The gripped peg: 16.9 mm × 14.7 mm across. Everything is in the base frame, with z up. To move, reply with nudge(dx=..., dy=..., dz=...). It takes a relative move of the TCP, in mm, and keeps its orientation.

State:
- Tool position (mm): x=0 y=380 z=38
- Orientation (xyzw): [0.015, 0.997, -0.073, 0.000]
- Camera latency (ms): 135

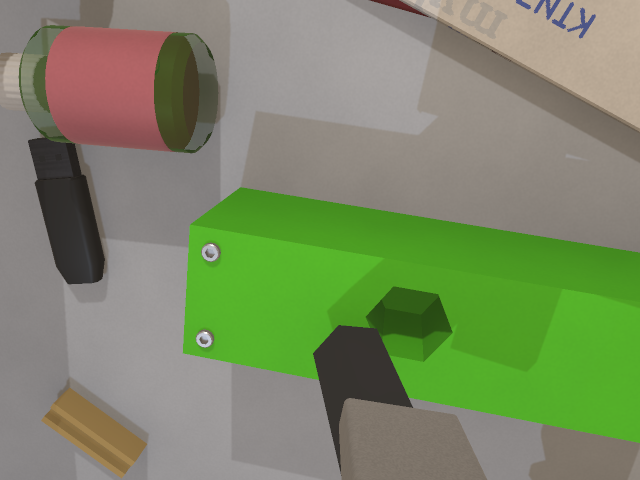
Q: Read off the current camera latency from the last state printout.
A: 135 ms
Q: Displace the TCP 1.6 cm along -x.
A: nudge(dx=-16, dy=0, dz=0)
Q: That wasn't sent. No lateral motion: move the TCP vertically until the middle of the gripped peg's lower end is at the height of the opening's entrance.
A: nudge(dx=0, dy=0, dz=-7)
